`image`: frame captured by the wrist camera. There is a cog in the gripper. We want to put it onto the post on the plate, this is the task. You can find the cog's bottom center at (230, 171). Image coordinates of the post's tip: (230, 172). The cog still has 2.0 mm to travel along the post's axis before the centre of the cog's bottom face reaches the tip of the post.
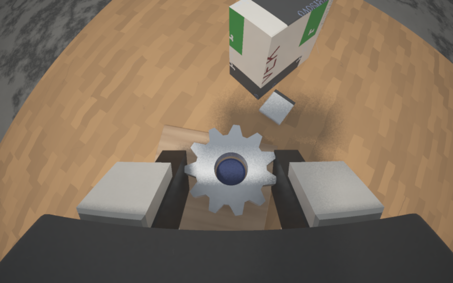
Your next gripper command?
It's lined up and straight, so guide it straight on.
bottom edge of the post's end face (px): (230, 184)
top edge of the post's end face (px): (230, 159)
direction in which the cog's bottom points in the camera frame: [0.01, 0.30, 0.96]
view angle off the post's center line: 10°
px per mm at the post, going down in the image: 2.1
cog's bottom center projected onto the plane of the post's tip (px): (230, 172)
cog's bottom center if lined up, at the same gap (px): (230, 171)
